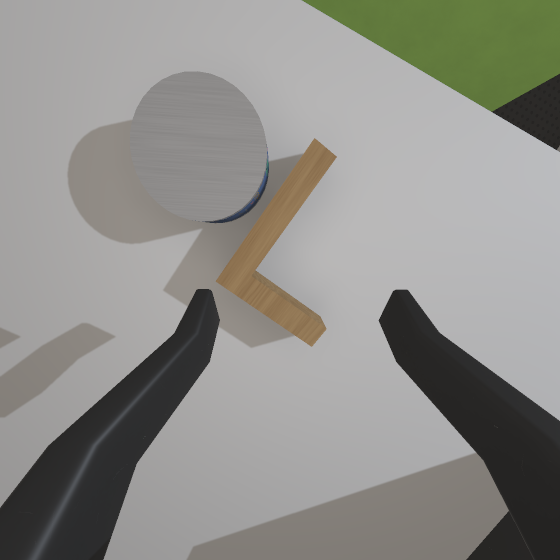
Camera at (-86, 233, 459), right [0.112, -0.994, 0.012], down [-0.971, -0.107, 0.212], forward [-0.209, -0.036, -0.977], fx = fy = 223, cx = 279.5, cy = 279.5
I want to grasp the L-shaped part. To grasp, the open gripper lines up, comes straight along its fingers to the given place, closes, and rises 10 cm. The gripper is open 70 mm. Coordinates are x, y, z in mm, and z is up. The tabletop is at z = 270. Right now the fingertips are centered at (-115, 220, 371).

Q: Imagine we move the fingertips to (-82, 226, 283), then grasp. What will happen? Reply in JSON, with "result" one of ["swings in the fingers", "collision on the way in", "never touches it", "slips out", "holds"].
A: {"result": "collision on the way in"}
